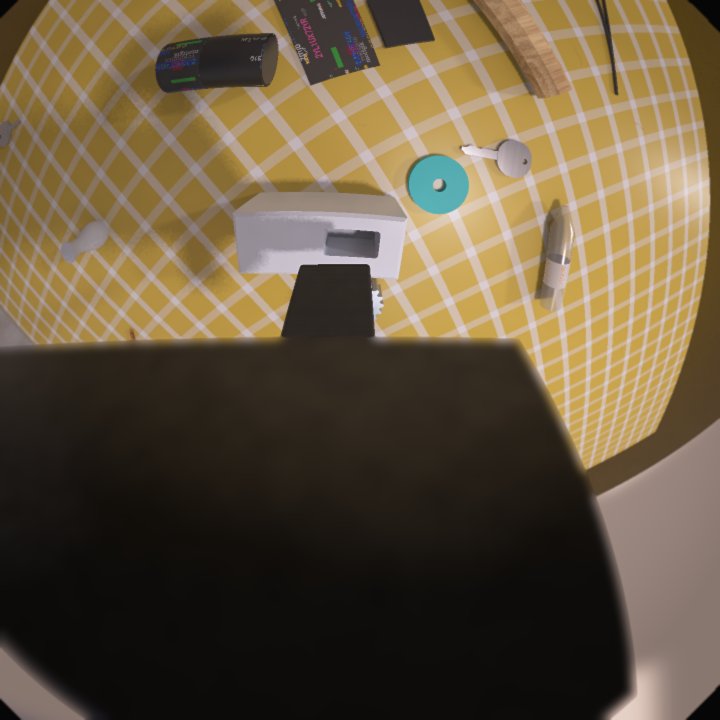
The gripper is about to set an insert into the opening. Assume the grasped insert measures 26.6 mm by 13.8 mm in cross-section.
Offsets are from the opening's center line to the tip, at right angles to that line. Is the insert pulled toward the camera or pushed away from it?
pushed
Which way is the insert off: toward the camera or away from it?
Away from the camera, 2.1 mm.
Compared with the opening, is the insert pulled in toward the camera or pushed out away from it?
Pushed out
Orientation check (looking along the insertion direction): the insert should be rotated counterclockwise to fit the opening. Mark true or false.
False
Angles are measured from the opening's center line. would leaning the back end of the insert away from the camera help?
no
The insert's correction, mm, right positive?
6.0 mm
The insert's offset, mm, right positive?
-6.0 mm
